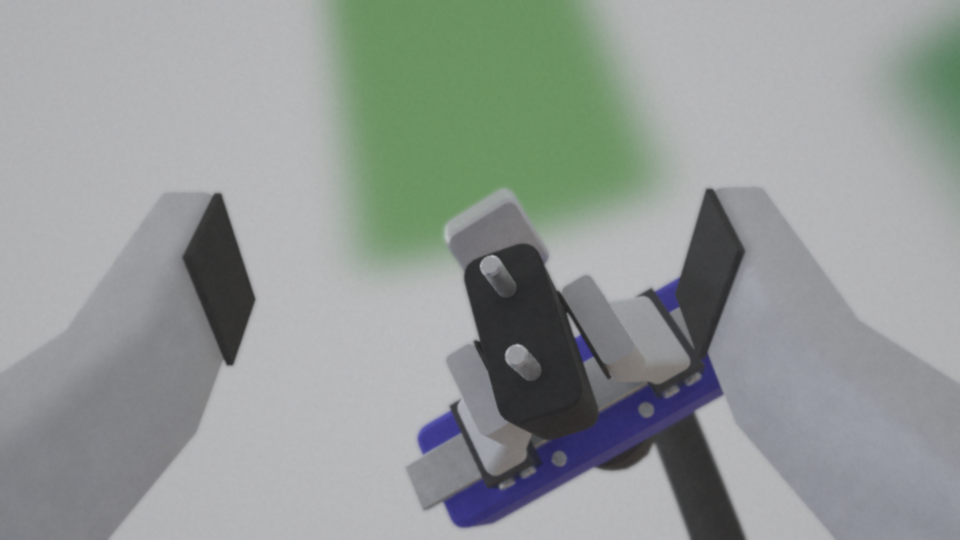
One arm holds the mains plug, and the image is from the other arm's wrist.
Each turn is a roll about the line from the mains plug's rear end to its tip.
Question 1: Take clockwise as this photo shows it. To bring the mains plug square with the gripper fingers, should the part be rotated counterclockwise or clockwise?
Counterclockwise
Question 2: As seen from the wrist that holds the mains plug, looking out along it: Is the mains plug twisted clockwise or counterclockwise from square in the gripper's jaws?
Counterclockwise
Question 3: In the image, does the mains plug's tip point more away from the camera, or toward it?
Toward
